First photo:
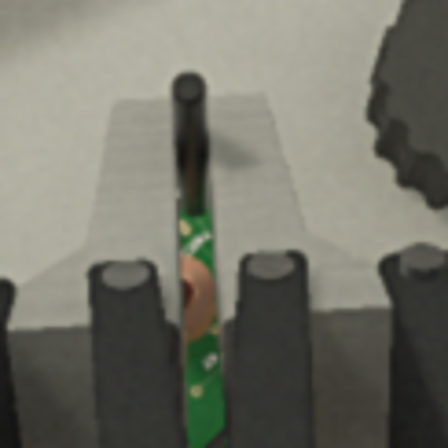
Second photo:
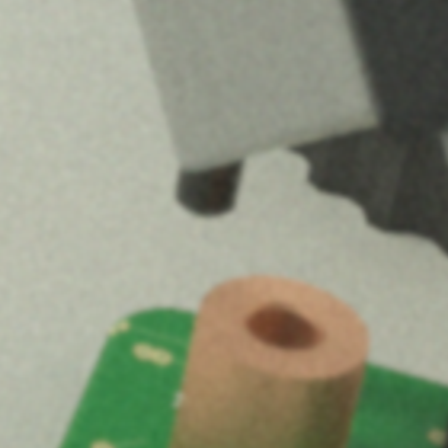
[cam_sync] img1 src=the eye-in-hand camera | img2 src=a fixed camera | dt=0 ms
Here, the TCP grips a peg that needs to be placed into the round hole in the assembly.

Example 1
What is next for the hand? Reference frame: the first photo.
Shift the peg 2 mm left and 12 mm down in the image. Then slide it straight in.
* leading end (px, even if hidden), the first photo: [194, 205]
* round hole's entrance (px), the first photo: [177, 291]
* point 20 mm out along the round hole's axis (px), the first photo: [173, 257]
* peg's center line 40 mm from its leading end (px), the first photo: [189, 110]
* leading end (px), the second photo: [203, 206]
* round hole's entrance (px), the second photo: [284, 325]
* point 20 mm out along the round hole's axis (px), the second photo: [346, 45]
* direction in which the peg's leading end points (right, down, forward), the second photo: [-0.11, 0.89, 0.45]
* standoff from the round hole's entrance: 0 mm
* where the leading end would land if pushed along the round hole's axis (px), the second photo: [202, 211]
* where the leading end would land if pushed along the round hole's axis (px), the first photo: [194, 206]
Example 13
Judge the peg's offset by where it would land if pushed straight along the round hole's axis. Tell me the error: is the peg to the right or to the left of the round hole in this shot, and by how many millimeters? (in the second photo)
To the left, 6 millimeters
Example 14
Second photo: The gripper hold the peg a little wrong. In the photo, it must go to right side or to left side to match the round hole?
Right side
